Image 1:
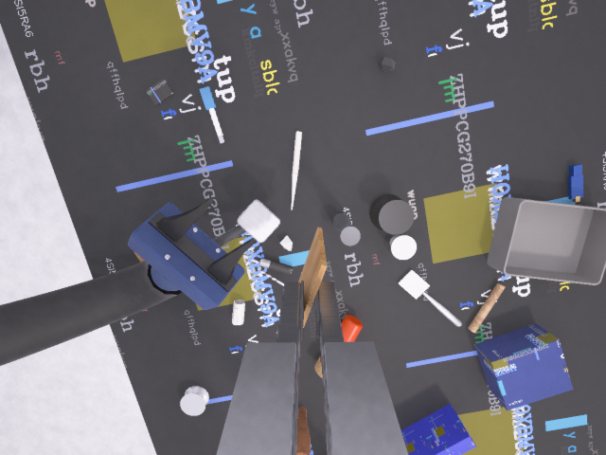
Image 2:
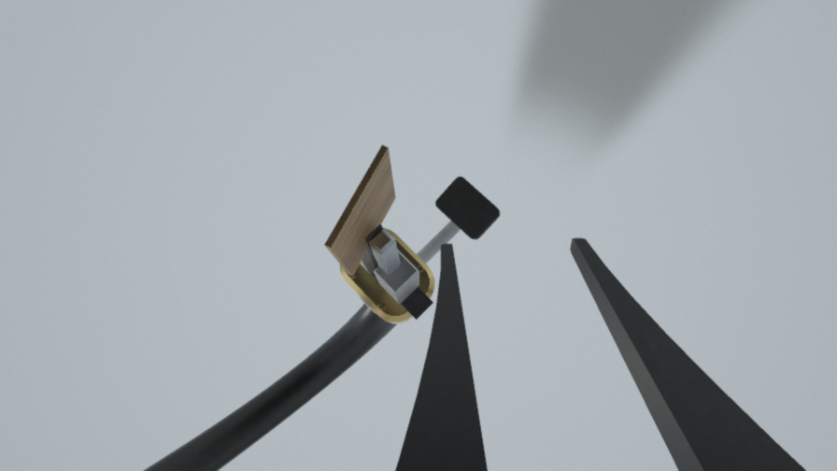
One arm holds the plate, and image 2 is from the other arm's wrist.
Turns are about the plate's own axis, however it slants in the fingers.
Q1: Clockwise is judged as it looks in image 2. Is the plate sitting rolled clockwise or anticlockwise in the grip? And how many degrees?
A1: 19 degrees anticlockwise
